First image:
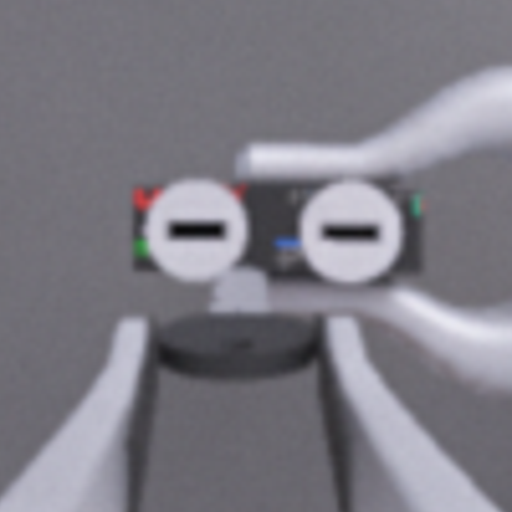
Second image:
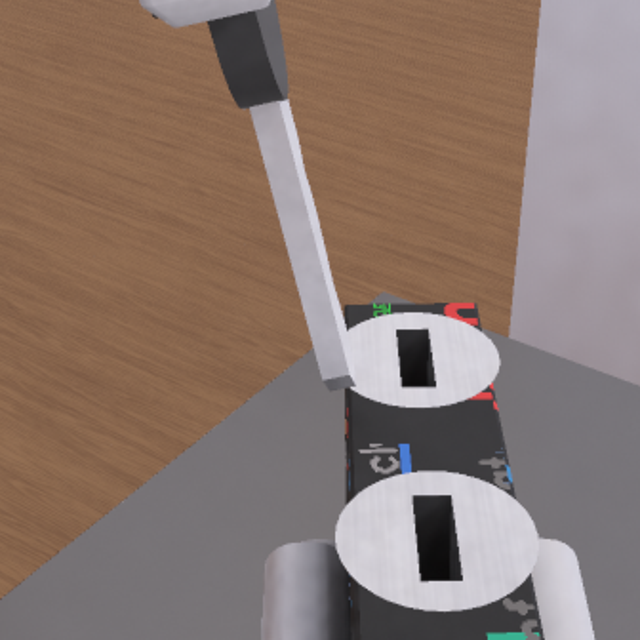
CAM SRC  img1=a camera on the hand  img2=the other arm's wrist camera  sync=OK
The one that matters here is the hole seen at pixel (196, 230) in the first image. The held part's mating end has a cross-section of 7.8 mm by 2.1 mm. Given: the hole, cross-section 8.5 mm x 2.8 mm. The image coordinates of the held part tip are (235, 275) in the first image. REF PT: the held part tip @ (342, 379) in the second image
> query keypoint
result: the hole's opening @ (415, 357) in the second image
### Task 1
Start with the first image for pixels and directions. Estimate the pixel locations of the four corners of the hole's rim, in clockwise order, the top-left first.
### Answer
(165, 219), (226, 220), (226, 240), (165, 239)
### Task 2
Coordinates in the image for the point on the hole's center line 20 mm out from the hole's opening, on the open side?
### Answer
(191, 230)
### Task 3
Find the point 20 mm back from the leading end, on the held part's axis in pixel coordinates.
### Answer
(236, 312)
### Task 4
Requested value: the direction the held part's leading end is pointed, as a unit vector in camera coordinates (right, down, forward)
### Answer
[0.02, -0.26, 0.97]
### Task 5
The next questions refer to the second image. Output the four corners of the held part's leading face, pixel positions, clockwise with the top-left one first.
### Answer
(328, 373), (354, 368), (356, 385), (329, 391)
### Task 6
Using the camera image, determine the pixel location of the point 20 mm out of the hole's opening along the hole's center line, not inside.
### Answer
(418, 136)
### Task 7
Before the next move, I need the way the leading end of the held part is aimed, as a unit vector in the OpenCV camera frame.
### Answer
[0.22, 0.90, 0.38]
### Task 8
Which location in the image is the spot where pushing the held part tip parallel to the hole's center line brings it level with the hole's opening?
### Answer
(342, 399)
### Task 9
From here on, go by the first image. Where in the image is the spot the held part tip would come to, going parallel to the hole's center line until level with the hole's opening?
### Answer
(235, 274)
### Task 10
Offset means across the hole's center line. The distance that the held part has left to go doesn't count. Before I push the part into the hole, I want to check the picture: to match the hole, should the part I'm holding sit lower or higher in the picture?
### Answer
higher
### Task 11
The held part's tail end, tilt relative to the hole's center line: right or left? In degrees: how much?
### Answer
0°
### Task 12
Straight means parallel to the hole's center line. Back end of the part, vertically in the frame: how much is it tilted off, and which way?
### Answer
12°, down
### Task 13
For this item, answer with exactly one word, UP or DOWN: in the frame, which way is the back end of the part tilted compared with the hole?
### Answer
DOWN
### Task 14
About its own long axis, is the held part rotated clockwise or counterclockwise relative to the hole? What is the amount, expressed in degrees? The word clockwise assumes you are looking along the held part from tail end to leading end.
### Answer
Counterclockwise, 2°
